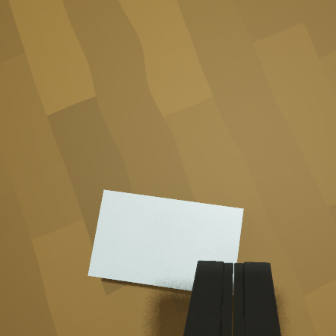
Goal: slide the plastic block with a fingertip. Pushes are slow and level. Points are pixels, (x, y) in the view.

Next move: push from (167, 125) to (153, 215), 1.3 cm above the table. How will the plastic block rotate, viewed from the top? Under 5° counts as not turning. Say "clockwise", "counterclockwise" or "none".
counterclockwise
